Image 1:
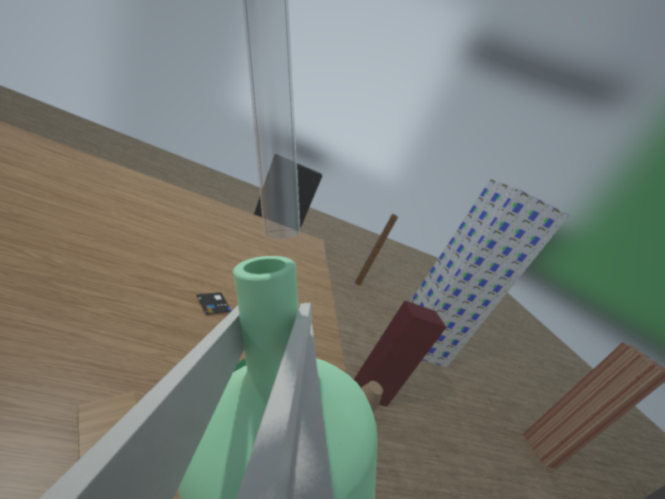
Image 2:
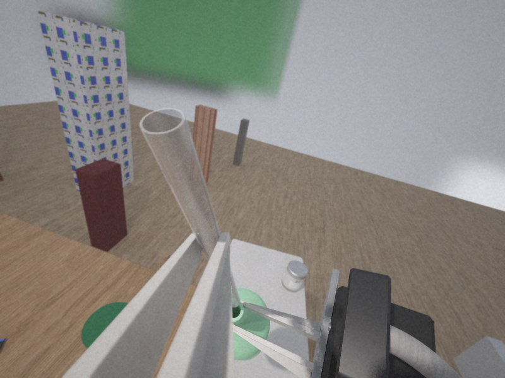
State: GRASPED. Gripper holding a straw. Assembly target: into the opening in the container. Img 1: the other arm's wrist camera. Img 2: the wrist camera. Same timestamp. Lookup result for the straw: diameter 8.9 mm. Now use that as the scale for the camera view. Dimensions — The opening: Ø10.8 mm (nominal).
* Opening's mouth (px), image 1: (264, 265)
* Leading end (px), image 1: (282, 233)
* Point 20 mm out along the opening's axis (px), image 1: (256, 186)
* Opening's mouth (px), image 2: (233, 310)
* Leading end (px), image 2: (234, 300)
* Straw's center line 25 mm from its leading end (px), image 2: (231, 292)
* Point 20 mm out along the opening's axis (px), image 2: (231, 304)
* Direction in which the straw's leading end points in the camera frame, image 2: [0.03, 0.62, 0.78]
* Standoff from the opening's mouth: 8 mm
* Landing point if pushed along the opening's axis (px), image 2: (235, 303)
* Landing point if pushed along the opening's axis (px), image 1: (284, 264)
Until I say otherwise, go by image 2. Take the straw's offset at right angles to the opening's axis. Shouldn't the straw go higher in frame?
No
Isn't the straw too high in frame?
Yes
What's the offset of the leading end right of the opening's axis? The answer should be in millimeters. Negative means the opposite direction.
1
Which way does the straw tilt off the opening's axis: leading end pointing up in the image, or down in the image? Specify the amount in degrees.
0°
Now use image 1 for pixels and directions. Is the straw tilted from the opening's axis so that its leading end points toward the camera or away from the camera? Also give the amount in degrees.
0°
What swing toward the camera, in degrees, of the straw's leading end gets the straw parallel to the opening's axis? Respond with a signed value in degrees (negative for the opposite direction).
0
